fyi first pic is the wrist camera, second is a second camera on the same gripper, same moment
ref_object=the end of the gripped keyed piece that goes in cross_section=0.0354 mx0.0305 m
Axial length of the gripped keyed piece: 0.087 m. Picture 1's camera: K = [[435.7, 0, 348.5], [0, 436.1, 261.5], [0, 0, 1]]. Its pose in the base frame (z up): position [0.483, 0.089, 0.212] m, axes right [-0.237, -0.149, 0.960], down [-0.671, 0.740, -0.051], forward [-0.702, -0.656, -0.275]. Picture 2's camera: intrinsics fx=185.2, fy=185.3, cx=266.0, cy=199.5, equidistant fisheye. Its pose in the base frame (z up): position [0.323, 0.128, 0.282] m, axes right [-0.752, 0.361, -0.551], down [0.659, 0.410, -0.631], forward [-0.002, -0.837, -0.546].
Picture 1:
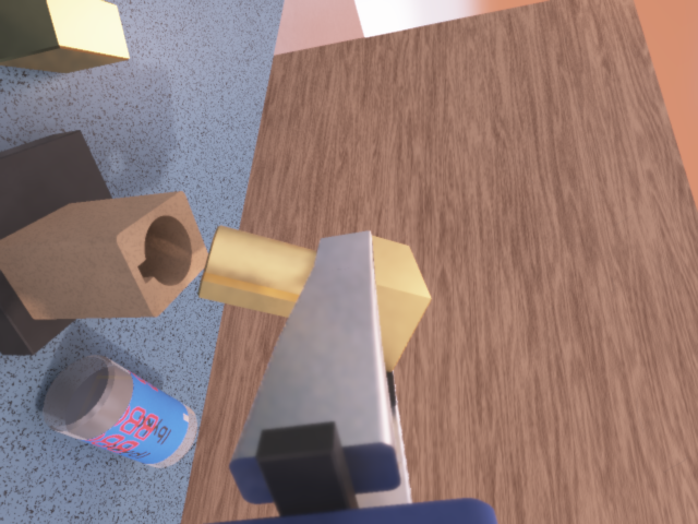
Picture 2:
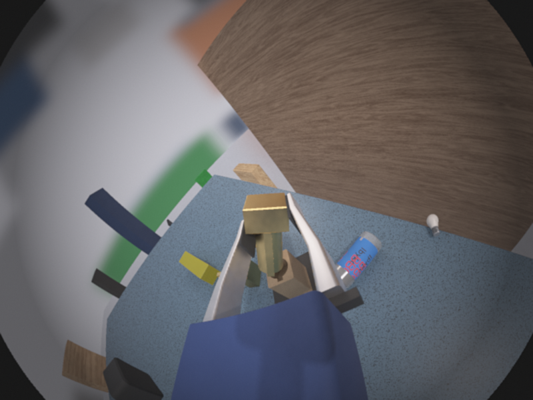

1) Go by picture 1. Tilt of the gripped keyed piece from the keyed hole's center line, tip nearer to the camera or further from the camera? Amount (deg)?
Nearer, 30°
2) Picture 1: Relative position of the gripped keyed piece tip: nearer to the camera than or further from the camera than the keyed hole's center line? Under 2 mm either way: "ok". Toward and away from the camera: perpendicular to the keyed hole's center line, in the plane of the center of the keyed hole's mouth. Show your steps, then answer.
Picture 1: tip at (208, 260), keyed hole at (169, 250)
Picture 2: tip at (270, 265), keyed hole at (277, 268)
Let g be the gap along the axis, d the offset away from picture 1's camera, and s the offset downward in picture 1
s ≈ 5.2 mm
In picture 1 it looks 14.3 mm out along the axis: 0.79 g + 0.62 d - 0.01 s = 14.3
In picture 2 it looks 2.9 mm across the axis (down is positive): -0.88 d - 0.47 s = 2.9
Solving: g = 22.9 mm, d = -6.1 mm
=> Nearer
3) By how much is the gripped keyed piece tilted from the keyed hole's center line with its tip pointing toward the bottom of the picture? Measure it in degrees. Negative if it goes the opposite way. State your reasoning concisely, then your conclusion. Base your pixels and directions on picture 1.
Tip at (208, 260)
50 mm back along its center line: (324, 289)
If it were straight, that would be at (324, 253)
The difference has a component of 39.0 px toward the bottom of the picture
At about 2.46 px/mm, that's 39.0 / 2.46 = 15.9 mm
Its rear end leans asin(15.9 / 50) = 19° that way, so its tip points toward the top of the picture
=> -19
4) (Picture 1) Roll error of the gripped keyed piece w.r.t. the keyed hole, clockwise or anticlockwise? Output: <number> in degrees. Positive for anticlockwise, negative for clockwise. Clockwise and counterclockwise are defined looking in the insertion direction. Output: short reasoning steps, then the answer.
Across its tip, its midline runs from (202, 288) to (215, 230)
Matched to the keyed hole, that would run from (202, 287) to (215, 231)
So it's rolled about 2° clockwise
=> -2
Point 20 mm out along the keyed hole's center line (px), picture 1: (209, 247)
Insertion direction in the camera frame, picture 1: [-0.96, 0.05, 0.28]
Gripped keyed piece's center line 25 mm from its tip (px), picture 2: (269, 249)
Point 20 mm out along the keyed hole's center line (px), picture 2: (269, 262)
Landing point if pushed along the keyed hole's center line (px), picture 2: (280, 272)
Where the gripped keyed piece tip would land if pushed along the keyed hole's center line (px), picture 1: (161, 263)
